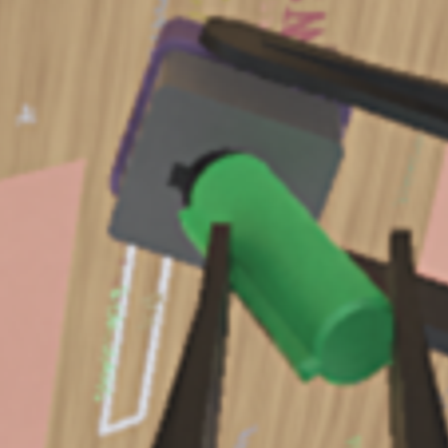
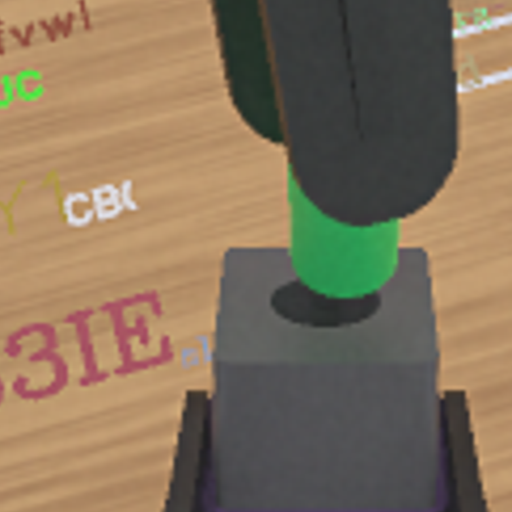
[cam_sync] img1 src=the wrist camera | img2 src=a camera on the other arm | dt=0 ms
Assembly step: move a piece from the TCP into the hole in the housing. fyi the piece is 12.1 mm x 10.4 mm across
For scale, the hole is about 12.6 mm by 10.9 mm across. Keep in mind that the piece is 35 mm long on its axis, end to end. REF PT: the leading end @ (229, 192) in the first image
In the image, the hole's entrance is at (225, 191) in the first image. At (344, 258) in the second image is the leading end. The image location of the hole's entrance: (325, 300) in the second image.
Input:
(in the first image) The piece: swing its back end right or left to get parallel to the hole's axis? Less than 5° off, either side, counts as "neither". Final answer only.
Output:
left

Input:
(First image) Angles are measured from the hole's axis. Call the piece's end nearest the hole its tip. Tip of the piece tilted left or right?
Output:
Left

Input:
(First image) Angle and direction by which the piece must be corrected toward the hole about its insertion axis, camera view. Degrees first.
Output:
39.6° clockwise

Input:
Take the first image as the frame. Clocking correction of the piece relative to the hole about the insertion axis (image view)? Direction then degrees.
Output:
CW 39.6 deg

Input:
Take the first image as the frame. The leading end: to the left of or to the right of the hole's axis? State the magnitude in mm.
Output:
0.5 mm right

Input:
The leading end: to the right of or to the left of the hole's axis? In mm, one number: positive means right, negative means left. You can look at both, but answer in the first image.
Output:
0.5

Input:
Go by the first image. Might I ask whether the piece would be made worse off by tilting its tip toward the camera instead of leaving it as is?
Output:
Yes

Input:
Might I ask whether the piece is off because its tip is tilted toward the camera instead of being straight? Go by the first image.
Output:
Yes
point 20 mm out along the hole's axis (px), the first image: (219, 255)
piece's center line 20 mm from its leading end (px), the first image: (300, 275)
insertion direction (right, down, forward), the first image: [-0.01, -0.18, 0.98]
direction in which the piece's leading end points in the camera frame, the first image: [-0.42, -0.30, 0.85]
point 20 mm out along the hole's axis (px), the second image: (325, 112)
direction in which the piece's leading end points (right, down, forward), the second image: [0.00, 0.72, 0.70]
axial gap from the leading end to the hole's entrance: 4.6 mm
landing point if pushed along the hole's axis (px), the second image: (344, 301)
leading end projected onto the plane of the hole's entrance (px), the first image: (230, 178)

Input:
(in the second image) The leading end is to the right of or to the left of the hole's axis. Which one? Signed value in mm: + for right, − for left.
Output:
1.8

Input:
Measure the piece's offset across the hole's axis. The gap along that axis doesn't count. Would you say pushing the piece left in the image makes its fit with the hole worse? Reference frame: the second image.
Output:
No

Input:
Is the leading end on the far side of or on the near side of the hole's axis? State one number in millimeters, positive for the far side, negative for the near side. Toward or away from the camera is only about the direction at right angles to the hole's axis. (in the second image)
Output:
-0.1
